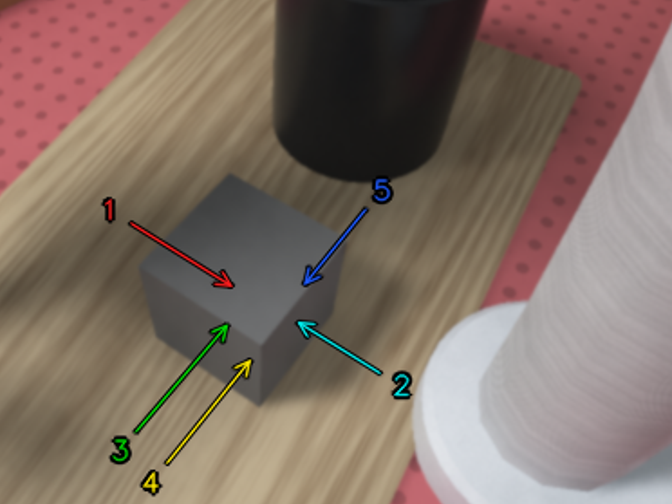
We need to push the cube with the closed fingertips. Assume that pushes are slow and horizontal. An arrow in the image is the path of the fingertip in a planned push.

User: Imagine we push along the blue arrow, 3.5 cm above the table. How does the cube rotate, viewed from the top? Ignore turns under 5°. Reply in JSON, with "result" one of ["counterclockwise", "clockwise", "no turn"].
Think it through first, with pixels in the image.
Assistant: The push goes from (365, 209) to (305, 283).
In the image, it goes mostly down.
The center of mass is at (244, 291). Projected to the push's height, it's at (244, 275).
The push's line passes right of the center of mass.
Pushing down, right of the center of mass, turns it clockwise.
Answer: {"result": "clockwise"}
